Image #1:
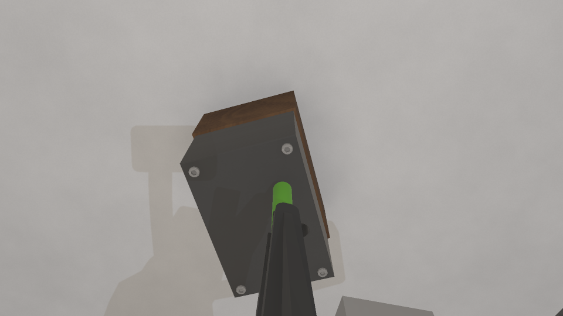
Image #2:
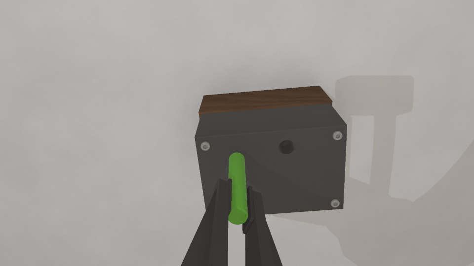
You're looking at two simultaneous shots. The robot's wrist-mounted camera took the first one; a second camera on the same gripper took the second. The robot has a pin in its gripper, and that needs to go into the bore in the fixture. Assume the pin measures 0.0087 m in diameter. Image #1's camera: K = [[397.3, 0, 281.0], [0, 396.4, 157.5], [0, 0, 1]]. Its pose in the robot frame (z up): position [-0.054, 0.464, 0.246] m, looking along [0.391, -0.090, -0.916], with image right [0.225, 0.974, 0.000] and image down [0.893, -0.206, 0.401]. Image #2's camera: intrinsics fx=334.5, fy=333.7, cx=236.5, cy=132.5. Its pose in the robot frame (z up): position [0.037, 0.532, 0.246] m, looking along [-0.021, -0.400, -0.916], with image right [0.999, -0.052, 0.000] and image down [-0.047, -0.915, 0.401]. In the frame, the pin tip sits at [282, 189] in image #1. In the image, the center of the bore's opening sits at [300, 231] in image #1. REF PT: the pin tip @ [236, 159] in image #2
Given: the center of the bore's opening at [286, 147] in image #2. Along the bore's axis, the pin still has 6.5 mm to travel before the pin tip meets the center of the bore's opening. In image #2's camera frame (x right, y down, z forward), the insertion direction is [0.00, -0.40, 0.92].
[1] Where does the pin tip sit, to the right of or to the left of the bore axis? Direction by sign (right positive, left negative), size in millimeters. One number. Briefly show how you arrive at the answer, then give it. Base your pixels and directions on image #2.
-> Tip at [236, 159], bore at [286, 147]
Gap along the axis ≈ 6.5 mm
Pushed straight in, it lands at [236, 154]
Its miss has a component of 50.4 px left
Scale that way ≈ 1.76 px/mm
Offset = 50.4 / 1.76 = 28.6 mm
Answer: -28.6
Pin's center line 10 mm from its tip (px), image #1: [282, 200]
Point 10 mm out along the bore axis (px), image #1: [301, 242]
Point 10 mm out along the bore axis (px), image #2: [289, 155]
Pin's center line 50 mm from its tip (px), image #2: [237, 216]
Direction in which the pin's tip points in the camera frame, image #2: [-0.01, -0.40, 0.92]
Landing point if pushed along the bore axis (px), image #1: [282, 183]

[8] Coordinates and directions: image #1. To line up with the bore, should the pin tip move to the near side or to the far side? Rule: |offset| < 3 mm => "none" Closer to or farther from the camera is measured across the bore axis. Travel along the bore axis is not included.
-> Far side
